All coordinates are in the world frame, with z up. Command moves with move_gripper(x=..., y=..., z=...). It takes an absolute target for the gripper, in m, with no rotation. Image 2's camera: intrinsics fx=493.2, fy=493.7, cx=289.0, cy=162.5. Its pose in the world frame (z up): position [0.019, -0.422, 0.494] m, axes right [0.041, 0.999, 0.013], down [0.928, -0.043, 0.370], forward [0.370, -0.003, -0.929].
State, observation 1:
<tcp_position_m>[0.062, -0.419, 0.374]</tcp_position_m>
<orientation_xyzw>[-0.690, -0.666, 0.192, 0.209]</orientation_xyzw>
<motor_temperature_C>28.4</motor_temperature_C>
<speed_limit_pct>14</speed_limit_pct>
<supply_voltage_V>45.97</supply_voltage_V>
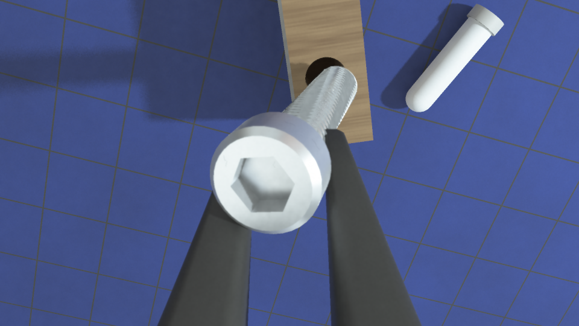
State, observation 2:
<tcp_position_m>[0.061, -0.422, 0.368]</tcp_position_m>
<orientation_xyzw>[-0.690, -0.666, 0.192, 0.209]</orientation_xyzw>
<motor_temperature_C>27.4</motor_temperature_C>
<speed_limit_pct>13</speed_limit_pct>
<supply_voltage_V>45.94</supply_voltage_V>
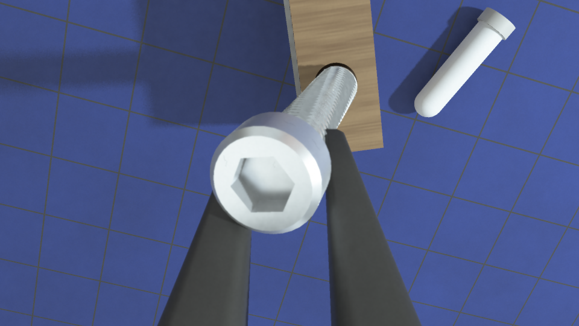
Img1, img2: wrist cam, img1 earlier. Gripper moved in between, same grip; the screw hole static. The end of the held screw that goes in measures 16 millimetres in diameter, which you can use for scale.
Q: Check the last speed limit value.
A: 13%
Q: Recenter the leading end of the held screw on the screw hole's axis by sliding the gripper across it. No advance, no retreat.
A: move_gripper(x=0.061, y=-0.422, z=0.368)
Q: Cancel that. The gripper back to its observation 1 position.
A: move_gripper(x=0.062, y=-0.419, z=0.374)
